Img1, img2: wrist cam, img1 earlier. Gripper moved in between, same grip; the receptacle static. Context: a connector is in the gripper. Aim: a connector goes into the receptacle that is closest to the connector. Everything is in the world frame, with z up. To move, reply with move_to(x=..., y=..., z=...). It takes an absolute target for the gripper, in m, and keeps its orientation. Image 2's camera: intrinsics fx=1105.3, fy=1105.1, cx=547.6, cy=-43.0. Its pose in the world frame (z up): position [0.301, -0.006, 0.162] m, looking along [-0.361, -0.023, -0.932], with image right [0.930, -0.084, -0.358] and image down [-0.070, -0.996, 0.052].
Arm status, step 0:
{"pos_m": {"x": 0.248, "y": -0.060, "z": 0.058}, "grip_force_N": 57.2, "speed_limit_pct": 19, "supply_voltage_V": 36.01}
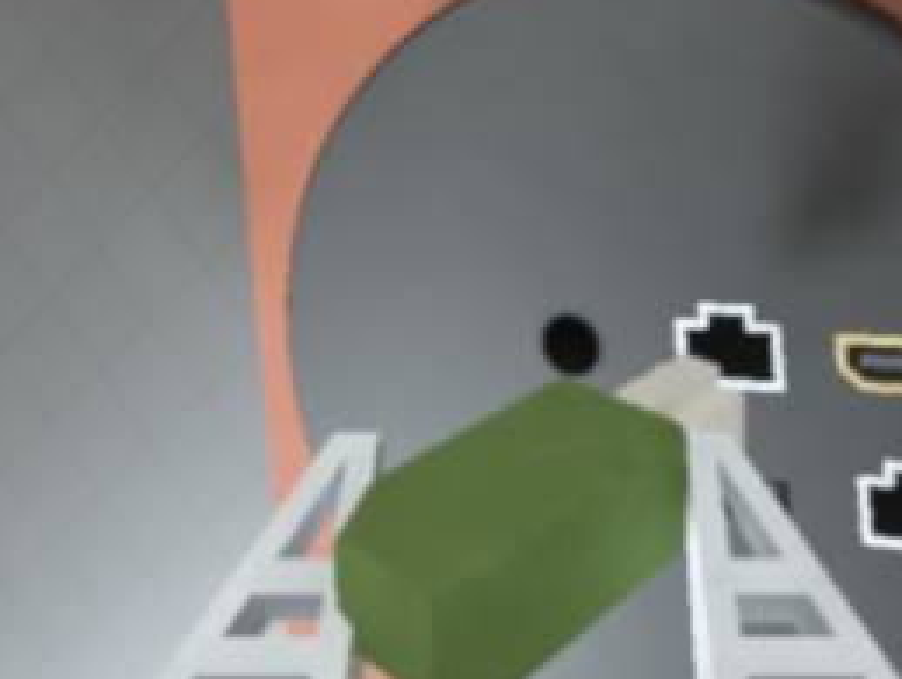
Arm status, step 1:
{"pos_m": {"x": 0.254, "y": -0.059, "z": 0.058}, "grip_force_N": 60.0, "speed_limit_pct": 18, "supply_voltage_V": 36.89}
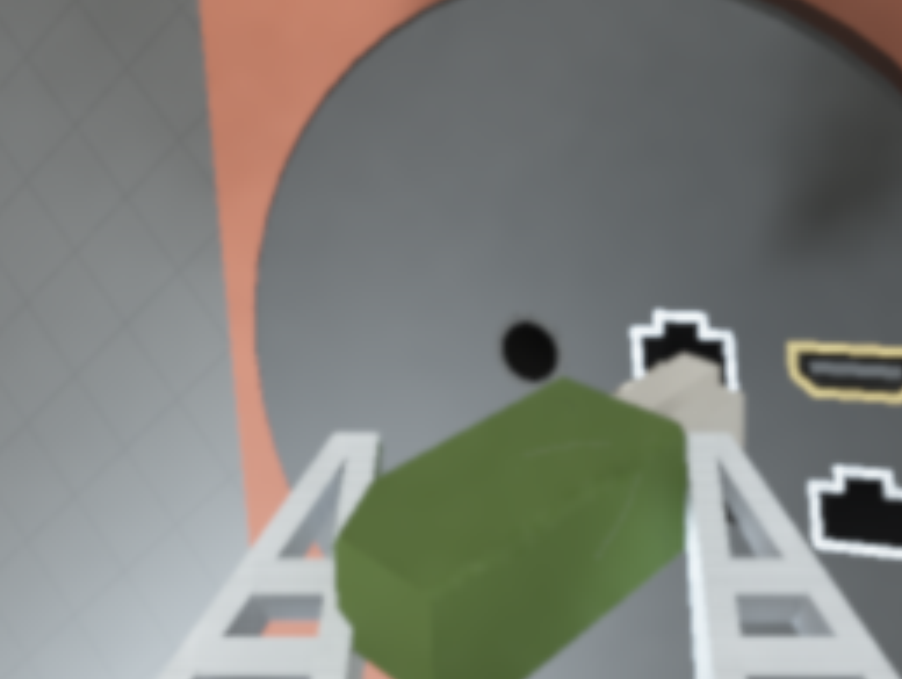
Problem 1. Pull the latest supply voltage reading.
36.89 V
